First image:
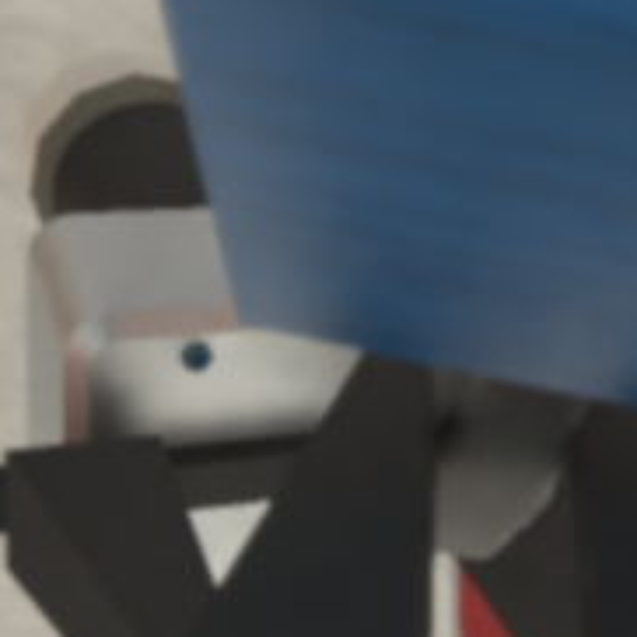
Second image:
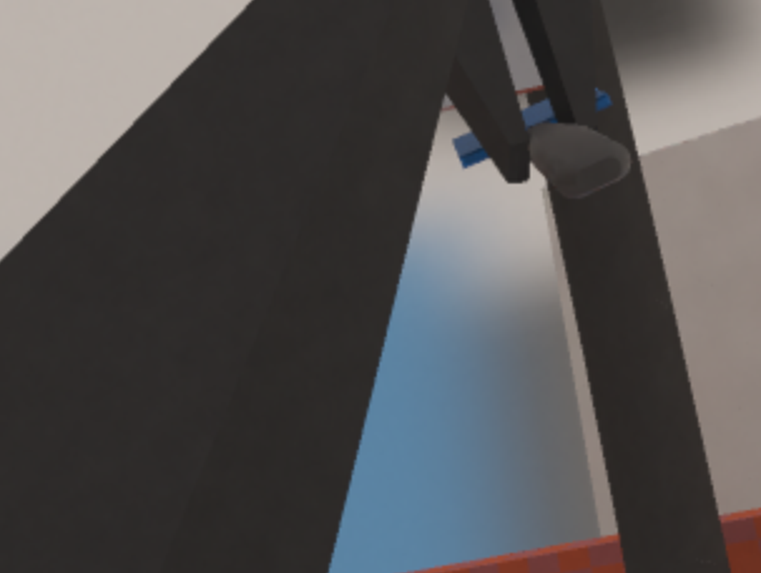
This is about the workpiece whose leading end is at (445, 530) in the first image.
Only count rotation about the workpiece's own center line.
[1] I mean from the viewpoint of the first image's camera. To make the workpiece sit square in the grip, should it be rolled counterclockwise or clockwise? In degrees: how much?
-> counterclockwise, 12°

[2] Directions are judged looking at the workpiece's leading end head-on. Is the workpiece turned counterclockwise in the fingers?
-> yes
